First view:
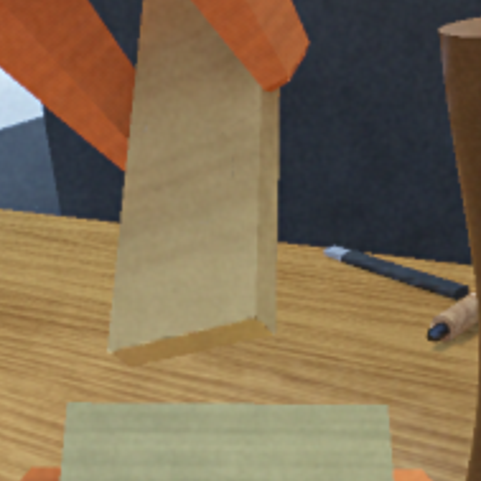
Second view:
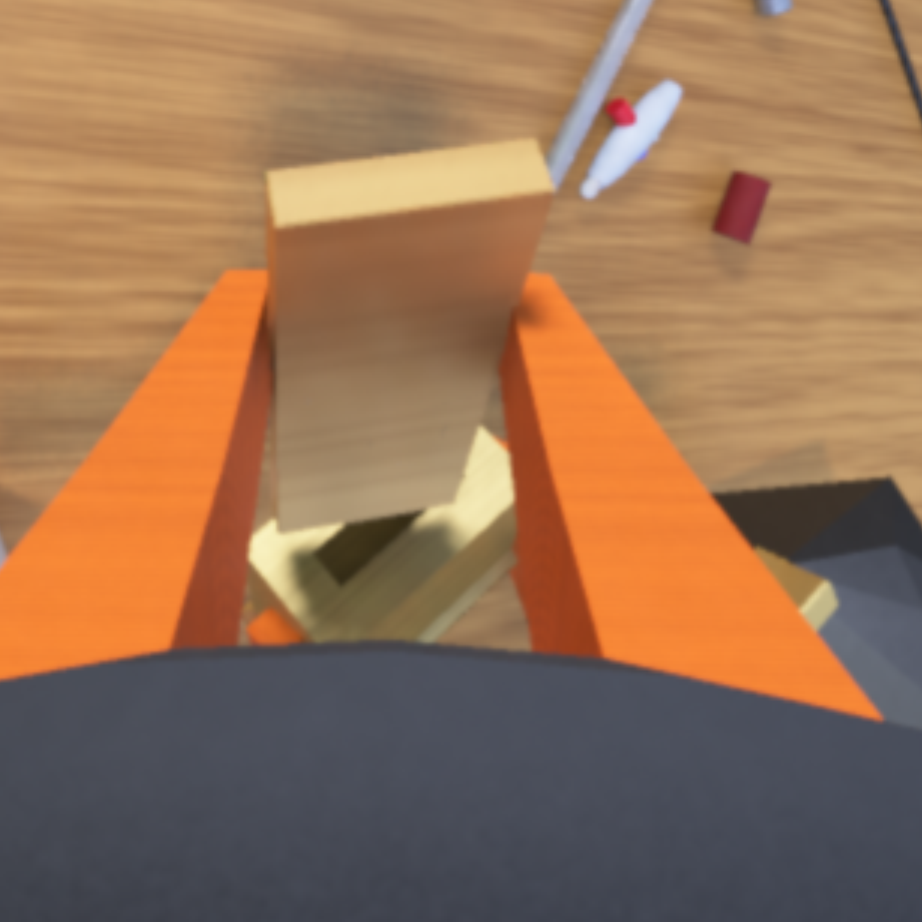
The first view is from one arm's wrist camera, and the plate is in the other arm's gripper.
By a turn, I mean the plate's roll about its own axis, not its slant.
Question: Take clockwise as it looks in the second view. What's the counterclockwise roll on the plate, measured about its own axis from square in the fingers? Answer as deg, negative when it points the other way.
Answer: 12.3
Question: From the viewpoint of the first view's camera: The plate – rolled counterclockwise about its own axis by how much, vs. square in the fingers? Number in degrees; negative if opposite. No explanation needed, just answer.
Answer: -12.3
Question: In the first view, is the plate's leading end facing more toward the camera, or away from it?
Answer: Toward
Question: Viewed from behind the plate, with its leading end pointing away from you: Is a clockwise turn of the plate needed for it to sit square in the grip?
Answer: Yes
